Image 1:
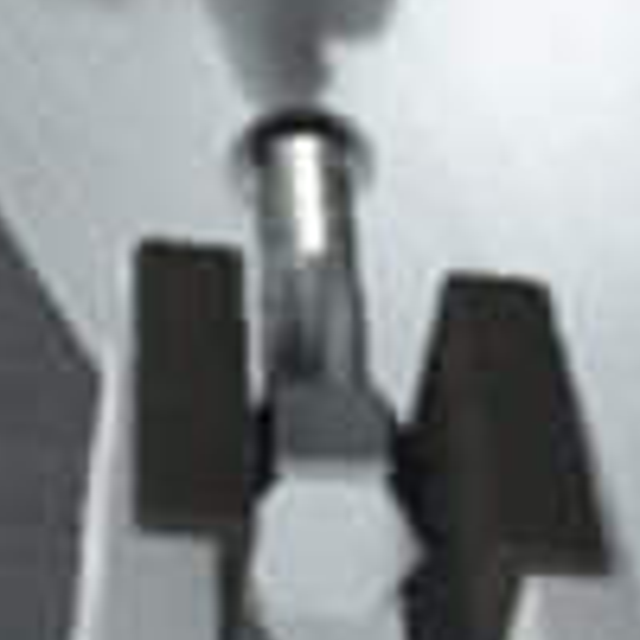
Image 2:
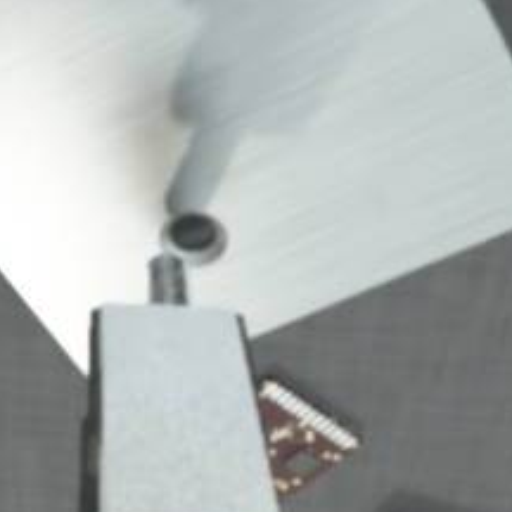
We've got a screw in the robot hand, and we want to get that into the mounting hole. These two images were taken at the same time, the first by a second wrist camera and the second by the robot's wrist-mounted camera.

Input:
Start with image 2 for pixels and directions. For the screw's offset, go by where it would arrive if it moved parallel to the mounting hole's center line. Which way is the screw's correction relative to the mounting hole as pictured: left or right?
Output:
Right
